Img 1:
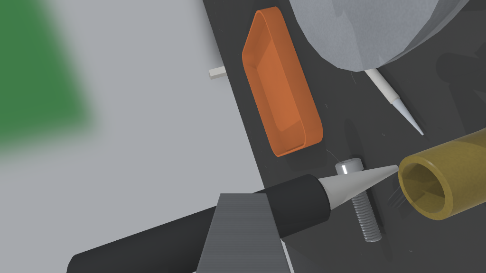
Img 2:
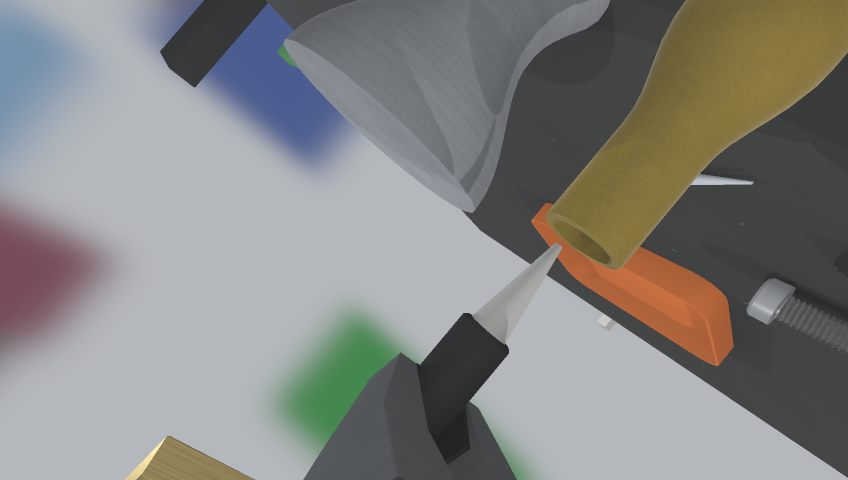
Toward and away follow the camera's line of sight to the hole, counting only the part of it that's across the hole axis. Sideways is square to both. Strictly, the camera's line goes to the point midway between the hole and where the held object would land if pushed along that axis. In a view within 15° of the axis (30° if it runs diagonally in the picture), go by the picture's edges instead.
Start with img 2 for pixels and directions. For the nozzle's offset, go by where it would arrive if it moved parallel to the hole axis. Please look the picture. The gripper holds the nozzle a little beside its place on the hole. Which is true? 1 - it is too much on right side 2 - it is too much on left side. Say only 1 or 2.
2
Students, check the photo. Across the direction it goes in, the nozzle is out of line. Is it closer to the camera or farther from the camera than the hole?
Farther
